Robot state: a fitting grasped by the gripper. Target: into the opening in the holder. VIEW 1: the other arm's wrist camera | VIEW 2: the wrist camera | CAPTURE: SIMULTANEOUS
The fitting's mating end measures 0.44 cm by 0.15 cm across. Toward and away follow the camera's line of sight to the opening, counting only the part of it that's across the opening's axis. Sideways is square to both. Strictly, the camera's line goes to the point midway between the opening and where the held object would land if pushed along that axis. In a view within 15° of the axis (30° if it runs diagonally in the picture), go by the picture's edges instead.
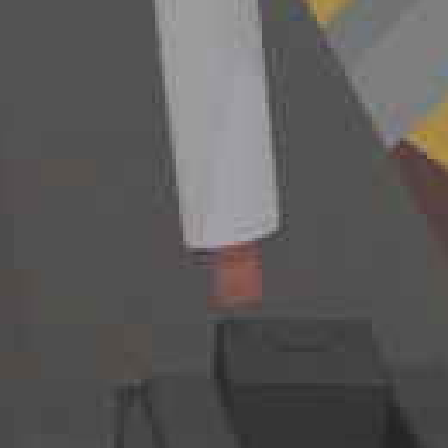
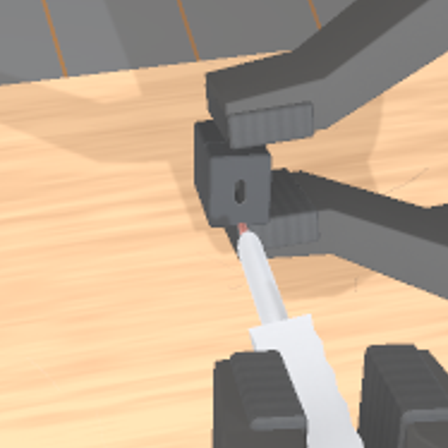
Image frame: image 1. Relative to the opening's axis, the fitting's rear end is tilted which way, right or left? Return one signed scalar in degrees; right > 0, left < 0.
-8
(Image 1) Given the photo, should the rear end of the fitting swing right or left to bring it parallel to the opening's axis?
Right
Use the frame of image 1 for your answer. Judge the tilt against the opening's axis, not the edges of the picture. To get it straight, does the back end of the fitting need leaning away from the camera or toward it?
Away from the camera
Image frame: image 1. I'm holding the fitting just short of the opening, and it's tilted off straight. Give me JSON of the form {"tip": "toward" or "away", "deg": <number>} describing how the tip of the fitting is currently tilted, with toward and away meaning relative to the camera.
{"tip": "away", "deg": 2}
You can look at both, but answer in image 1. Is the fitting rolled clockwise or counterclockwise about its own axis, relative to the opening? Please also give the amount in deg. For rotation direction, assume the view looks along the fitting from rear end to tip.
Counterclockwise, 14°
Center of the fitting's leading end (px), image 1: [239, 298]
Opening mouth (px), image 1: [300, 347]
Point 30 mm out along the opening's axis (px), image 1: [324, 51]
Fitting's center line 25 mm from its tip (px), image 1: [212, 54]
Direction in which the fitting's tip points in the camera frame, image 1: [0.18, 0.90, 0.39]
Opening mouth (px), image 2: [240, 192]
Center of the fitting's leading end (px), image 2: [243, 230]
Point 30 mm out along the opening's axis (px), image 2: [271, 258]
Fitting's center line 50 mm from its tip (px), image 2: [305, 407]
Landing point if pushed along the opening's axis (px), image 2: [238, 220]
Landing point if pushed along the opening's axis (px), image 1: [236, 345]
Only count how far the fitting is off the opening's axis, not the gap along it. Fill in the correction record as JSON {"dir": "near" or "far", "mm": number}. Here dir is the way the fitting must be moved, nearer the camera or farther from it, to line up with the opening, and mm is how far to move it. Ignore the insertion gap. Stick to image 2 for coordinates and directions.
{"dir": "near", "mm": 5.6}
